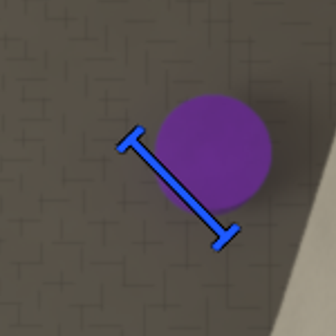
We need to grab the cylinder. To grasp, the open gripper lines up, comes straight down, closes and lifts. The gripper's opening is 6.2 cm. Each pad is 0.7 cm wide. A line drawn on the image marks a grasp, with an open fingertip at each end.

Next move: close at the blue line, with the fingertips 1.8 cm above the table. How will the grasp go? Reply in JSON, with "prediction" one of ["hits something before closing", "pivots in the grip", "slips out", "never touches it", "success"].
{"prediction": "slips out"}
